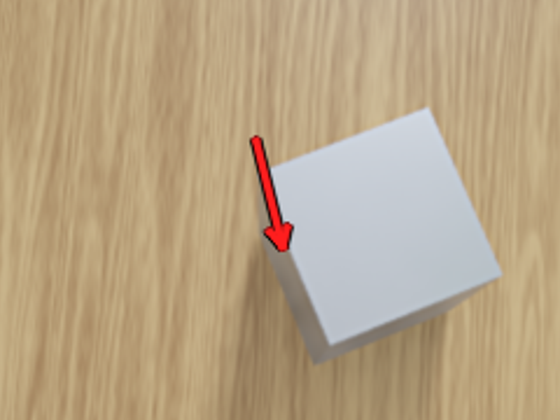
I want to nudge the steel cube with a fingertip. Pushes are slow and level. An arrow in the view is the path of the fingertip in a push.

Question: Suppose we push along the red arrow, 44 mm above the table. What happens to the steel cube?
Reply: It slides, and turns counterclockwise by about 40° (seen from above).
